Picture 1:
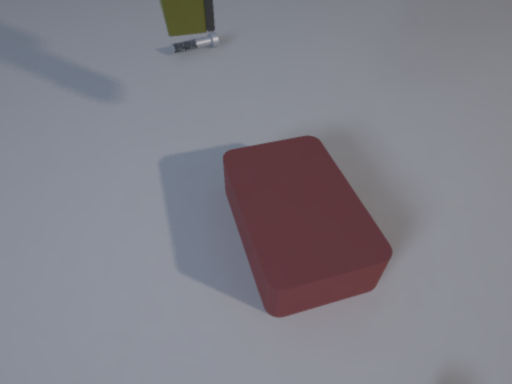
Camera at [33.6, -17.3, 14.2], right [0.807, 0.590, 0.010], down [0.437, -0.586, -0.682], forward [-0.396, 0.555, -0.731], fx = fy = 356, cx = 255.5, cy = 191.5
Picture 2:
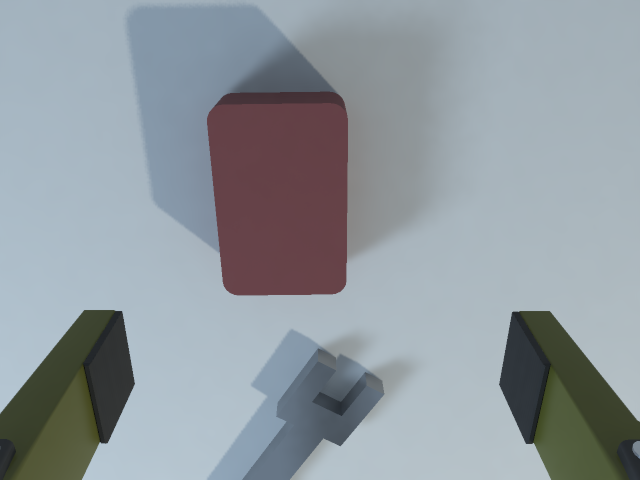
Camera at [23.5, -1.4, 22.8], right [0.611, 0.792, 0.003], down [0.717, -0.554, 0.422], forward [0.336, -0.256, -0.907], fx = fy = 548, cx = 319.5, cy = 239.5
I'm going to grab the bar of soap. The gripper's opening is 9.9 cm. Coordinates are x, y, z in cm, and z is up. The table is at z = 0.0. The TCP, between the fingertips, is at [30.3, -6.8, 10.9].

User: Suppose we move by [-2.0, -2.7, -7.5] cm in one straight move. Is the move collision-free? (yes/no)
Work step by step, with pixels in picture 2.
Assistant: Path of the gripper's tip: [317, 348] to [231, 231]
Height above the table: 10.9 cm to 3.3 cm
Nothing is in the way.
Answer: yes

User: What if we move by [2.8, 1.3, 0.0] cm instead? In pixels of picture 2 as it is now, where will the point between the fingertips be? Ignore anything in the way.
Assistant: [417, 389]

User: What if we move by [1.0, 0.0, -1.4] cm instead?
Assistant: [338, 342]

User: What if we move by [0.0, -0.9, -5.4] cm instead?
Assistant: [297, 269]

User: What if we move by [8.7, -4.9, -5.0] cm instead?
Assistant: [352, 469]
